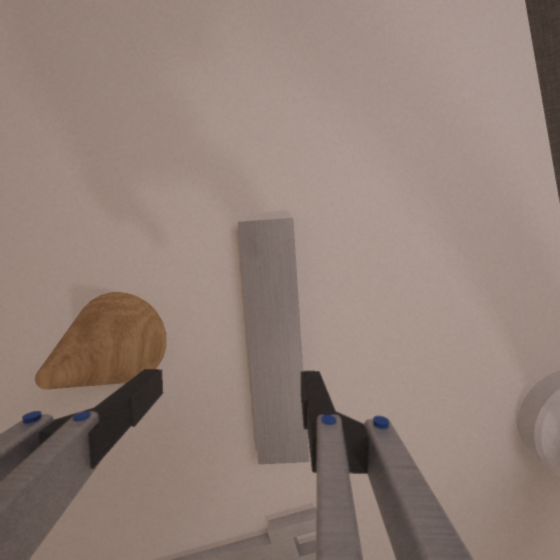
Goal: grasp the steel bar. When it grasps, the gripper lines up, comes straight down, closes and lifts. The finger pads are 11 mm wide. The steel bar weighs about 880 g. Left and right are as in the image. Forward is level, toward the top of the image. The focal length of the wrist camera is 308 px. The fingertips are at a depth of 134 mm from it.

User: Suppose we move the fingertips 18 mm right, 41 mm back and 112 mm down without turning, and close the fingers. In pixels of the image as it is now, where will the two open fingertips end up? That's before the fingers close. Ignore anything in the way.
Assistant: (242, 369) and (316, 370)

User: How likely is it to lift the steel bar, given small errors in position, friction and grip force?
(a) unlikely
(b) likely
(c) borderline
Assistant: c
